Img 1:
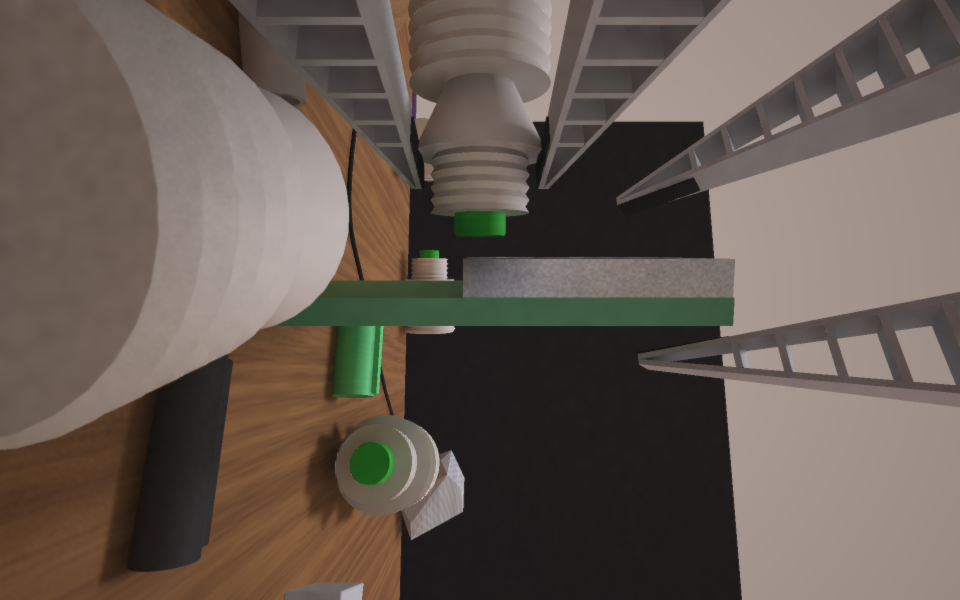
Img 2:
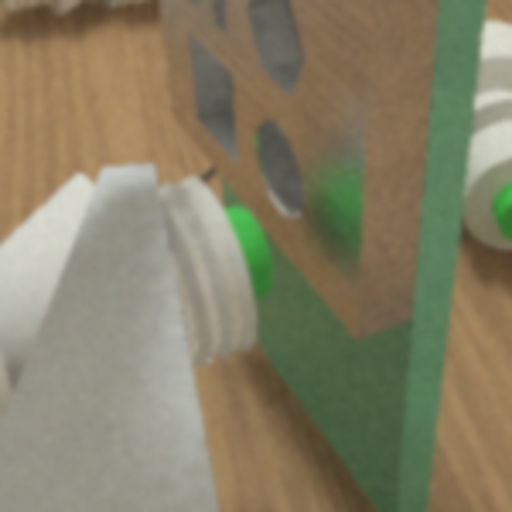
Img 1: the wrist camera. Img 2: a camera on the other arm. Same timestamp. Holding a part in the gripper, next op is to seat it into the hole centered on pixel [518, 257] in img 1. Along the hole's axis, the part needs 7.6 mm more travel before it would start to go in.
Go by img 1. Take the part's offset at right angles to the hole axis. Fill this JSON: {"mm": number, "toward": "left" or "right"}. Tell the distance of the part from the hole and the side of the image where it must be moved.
{"mm": 14, "toward": "right"}
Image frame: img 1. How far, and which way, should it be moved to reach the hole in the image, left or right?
14 mm right
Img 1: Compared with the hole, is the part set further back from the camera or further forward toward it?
Further forward
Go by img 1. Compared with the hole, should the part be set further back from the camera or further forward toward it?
Further back
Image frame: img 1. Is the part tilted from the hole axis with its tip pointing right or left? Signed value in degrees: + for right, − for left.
0.0
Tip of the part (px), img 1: [480, 235]
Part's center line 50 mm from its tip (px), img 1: [480, 84]
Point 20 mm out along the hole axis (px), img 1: [518, 200]
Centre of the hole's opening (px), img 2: [278, 168]
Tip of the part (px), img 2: [253, 250]
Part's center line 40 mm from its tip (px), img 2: [42, 324]
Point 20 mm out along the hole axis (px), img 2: [177, 200]
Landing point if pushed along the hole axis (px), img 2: [289, 238]
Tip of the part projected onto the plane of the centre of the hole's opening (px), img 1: [480, 258]
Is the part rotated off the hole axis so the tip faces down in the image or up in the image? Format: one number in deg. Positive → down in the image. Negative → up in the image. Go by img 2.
0.0
